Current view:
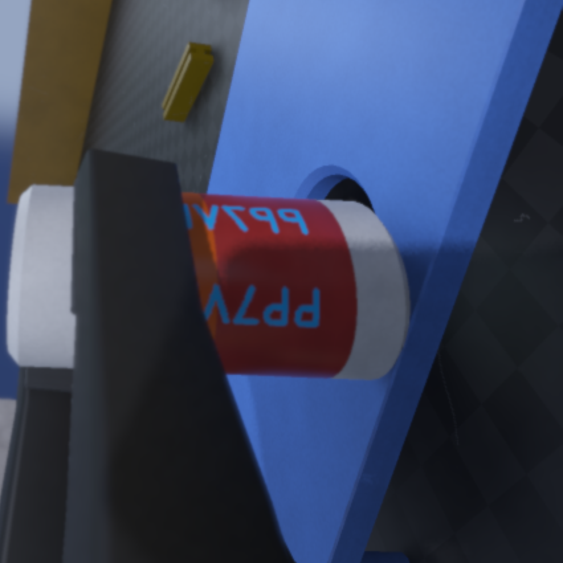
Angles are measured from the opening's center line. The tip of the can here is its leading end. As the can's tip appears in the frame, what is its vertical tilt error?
Tip tilted up
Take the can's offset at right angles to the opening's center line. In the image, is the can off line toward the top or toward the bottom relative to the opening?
Toward the bottom
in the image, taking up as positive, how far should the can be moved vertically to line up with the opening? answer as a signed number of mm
+6.9 mm
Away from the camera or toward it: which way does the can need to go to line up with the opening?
away
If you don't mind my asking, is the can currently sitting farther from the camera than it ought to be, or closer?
closer
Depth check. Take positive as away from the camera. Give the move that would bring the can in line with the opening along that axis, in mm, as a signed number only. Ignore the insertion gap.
+20.3
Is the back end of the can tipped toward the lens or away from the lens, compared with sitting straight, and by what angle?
Away from the lens, 6°
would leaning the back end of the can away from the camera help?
no
